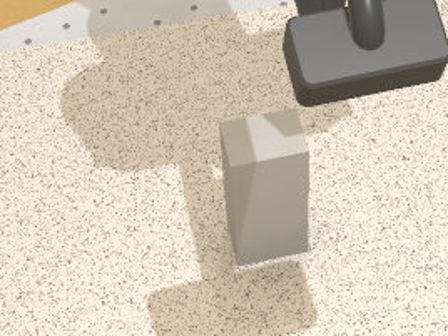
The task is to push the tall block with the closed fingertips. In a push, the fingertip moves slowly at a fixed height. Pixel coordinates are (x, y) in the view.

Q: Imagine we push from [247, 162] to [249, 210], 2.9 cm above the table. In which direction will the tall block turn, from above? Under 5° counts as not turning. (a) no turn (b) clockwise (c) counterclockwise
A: c
